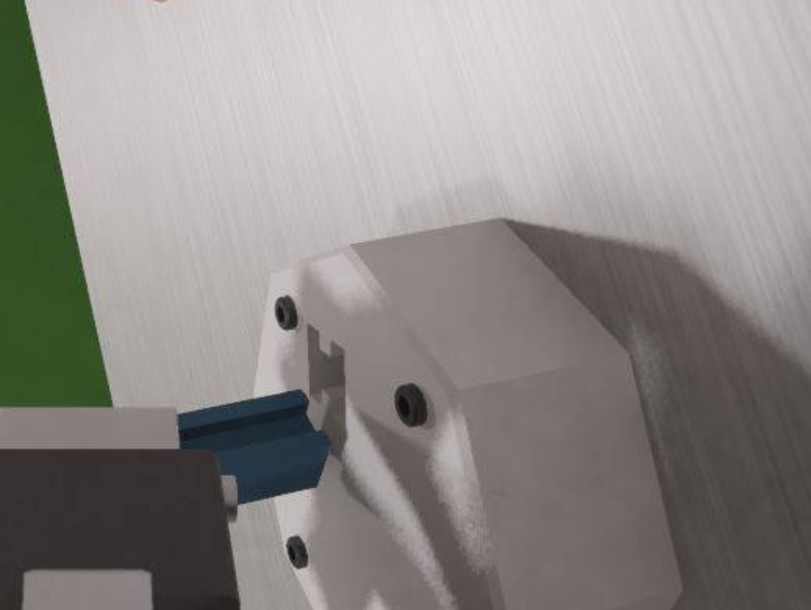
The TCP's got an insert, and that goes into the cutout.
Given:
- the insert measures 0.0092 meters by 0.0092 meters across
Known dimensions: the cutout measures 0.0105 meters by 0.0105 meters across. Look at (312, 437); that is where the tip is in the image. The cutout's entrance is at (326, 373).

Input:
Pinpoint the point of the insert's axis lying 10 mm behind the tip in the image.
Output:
(241, 452)
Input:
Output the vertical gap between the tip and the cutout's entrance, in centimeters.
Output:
0.20 cm
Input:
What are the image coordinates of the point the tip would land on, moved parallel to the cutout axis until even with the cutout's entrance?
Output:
(326, 434)
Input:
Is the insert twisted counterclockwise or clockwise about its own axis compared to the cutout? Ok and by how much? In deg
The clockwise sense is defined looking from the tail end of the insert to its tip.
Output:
clockwise, 28°
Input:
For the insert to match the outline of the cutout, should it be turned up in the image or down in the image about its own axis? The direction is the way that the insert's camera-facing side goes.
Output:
up
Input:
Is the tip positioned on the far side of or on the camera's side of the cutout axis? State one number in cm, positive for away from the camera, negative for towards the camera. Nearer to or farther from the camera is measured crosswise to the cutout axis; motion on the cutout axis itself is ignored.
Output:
0.44
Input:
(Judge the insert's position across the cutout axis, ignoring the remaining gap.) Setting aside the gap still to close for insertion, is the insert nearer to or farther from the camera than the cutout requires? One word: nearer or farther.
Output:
farther
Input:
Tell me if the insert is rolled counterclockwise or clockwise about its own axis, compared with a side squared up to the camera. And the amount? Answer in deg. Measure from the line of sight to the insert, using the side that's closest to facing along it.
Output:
counterclockwise, 33°
